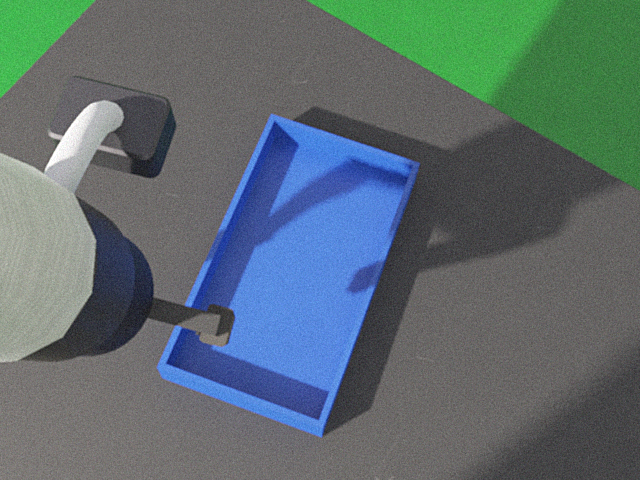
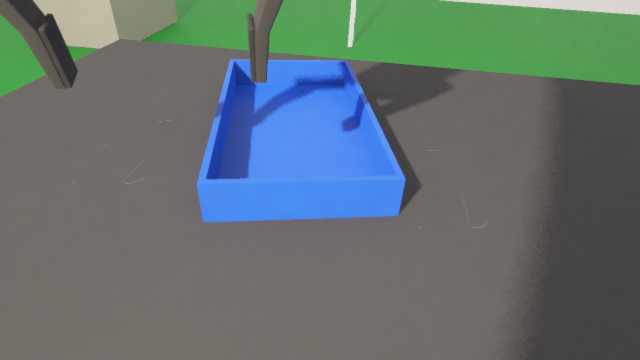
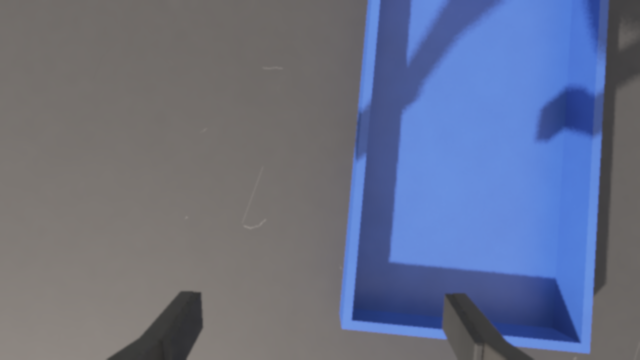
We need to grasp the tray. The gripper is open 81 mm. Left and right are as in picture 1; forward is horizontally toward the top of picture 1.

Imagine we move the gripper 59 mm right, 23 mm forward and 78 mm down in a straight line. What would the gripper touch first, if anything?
The tray
